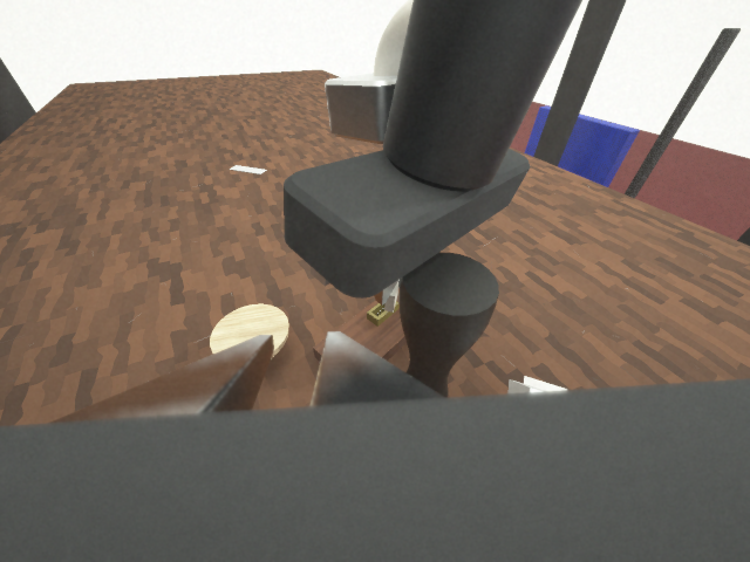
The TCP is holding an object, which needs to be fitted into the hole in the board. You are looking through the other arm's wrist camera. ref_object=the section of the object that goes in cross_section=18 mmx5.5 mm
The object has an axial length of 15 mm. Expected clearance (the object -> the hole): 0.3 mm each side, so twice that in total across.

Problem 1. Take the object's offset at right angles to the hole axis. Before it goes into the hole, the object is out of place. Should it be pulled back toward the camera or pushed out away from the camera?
Pushed out
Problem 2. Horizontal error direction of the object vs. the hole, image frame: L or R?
R
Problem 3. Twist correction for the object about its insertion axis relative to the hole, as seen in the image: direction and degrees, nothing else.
clockwise 30°
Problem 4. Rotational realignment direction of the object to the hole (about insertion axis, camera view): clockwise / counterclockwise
clockwise
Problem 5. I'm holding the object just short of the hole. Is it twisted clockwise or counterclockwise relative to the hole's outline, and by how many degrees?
Counterclockwise, 30 degrees.
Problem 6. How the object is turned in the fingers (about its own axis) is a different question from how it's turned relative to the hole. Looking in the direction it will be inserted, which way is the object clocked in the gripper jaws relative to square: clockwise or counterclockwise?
Counterclockwise
